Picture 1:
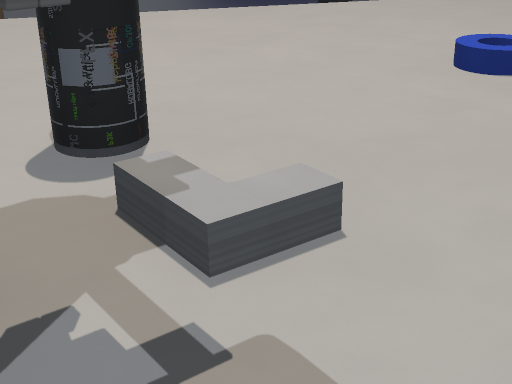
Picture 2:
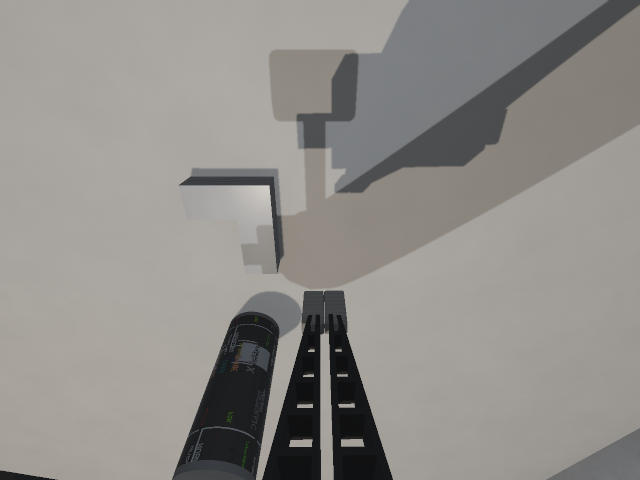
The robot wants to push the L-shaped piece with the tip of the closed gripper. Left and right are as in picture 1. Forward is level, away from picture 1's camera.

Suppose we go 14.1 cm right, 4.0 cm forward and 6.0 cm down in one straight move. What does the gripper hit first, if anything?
Nothing
